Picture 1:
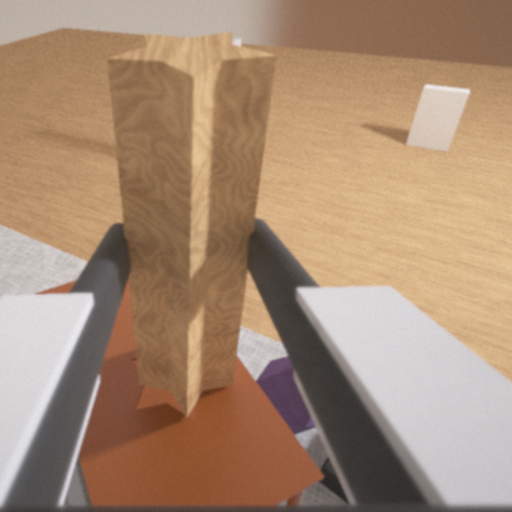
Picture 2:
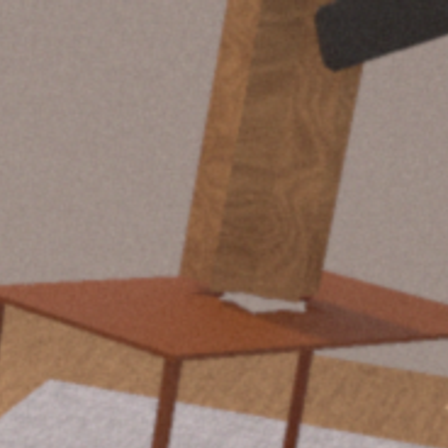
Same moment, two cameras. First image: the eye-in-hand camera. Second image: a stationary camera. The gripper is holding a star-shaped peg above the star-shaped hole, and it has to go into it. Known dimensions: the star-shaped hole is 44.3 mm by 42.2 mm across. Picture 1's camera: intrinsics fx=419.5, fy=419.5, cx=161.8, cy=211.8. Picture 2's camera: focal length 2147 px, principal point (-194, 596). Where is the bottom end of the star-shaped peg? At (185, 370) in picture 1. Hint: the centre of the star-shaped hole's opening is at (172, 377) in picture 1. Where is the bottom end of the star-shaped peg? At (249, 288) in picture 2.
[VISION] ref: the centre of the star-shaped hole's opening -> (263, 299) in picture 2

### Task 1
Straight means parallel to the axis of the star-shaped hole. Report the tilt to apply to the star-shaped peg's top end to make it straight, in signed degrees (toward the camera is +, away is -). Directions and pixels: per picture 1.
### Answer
-2°
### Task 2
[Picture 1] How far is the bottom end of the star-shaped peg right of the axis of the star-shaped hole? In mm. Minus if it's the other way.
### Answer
6.5
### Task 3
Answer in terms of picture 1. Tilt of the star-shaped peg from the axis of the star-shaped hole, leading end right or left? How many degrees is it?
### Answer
left, 1 deg
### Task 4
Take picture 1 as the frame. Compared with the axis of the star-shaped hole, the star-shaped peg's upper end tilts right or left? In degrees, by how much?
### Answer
right, 1 deg
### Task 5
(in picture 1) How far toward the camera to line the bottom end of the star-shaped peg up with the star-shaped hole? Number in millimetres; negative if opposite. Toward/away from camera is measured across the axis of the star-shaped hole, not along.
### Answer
2.2
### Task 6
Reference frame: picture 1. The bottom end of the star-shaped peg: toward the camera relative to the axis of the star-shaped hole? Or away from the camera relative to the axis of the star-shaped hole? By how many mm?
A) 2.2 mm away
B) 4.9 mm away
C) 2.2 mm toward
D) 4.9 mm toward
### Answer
A
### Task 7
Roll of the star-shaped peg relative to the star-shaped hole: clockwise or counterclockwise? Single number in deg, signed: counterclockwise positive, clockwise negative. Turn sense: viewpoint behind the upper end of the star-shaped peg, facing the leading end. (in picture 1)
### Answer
-25
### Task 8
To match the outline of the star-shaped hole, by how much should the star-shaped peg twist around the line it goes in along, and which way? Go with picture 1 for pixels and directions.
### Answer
Anticlockwise, 25°.
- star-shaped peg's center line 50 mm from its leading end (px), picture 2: (280, 123)
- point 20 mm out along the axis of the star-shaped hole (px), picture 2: (274, 234)
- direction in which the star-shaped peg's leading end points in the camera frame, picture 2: [-0.12, 0.94, 0.31]
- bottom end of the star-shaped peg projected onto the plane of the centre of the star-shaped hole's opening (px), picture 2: (248, 294)
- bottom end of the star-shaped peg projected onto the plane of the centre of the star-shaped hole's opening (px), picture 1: (185, 373)
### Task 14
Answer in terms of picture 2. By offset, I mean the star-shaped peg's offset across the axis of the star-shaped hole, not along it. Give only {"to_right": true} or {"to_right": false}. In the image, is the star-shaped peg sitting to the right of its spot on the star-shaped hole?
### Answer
{"to_right": false}
